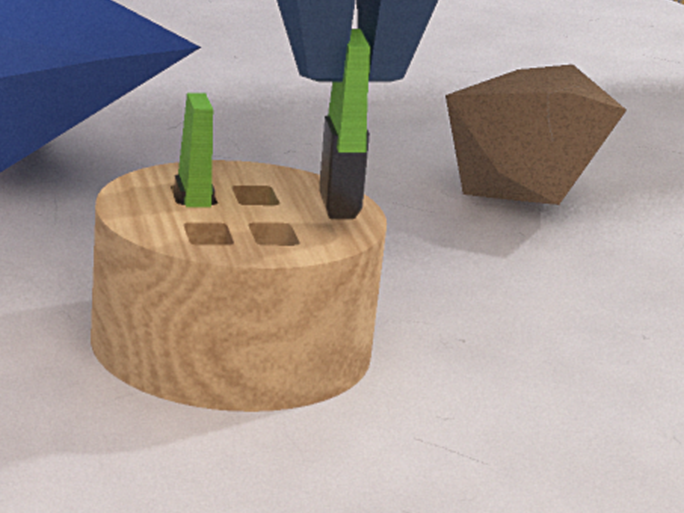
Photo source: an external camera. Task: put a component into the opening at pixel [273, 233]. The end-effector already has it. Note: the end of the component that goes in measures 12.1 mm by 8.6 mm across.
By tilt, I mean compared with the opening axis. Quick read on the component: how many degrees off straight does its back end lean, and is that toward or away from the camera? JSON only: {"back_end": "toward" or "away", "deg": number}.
{"back_end": "toward", "deg": 4}
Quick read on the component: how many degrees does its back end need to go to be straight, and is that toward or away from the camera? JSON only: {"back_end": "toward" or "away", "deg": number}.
{"back_end": "away", "deg": 4}
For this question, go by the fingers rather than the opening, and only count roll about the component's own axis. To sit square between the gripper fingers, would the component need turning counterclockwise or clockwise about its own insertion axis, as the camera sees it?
Counterclockwise
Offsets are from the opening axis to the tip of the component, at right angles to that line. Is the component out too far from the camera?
Yes
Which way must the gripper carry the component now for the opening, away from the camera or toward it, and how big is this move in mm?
Toward the camera, 8 mm.
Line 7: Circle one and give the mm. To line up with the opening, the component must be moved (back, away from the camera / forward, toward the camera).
Forward, toward the camera, 8 mm
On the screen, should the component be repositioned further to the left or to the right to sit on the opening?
It should be repositioned further to the left.
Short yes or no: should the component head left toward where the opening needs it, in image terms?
Yes
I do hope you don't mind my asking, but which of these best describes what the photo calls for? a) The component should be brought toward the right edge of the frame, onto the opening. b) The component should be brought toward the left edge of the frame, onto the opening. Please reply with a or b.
b
